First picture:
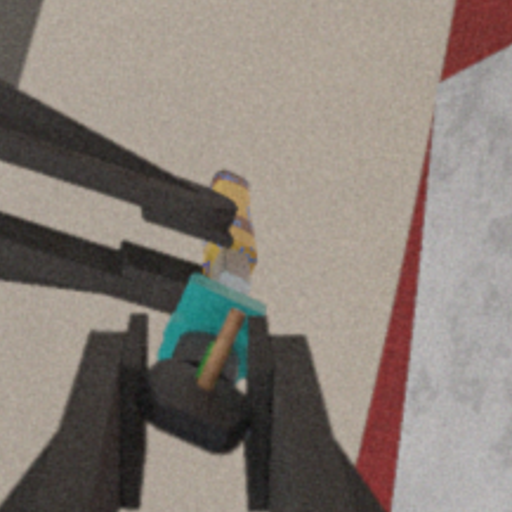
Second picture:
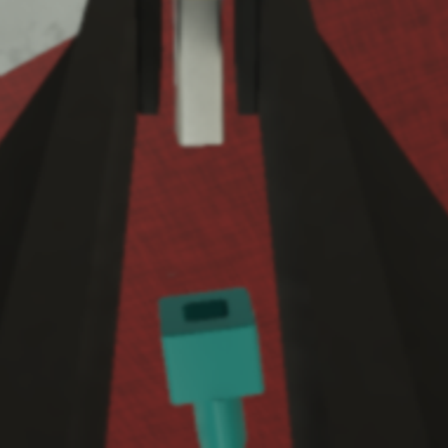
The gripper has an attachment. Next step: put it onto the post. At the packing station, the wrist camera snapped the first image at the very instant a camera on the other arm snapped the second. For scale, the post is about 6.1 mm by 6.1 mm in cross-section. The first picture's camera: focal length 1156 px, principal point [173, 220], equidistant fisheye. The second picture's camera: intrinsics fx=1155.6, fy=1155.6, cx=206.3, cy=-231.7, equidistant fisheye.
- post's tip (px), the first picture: [230, 291]
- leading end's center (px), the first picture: [214, 324]
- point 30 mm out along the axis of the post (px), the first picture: [232, 342]
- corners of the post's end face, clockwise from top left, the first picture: [223, 269], [253, 284], [238, 313], [208, 299]
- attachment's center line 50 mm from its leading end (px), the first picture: [197, 399]
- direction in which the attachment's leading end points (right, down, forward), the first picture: [0.08, -0.08, 0.99]
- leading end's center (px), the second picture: [205, 310]
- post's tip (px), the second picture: [199, 136]
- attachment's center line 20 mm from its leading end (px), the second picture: [221, 427]
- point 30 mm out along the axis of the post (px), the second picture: [202, 324]
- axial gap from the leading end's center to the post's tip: 25.7 mm
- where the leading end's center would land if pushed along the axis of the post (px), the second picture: [203, 144]
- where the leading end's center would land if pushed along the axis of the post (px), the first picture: [215, 283]
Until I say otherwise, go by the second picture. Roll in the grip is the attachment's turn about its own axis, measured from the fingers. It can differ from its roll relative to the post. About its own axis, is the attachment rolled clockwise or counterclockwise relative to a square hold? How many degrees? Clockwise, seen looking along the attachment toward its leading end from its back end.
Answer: clockwise, 23°
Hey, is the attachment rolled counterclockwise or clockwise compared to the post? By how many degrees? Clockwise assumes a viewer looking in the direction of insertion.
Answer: counterclockwise, 2°
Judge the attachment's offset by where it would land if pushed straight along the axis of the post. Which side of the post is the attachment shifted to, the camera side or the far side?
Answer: The camera side, 3.2 mm.
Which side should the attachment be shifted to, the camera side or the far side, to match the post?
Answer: The far side, 3.2 mm.
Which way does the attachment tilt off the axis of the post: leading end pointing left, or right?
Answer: left
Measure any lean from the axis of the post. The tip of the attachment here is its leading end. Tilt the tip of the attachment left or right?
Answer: Right
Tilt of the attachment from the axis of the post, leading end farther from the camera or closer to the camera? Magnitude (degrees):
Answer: farther, 4°
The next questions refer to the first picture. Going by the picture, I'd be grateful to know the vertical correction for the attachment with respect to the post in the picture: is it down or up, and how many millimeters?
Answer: Down, 1.5 mm
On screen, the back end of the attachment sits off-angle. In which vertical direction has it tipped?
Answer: Up
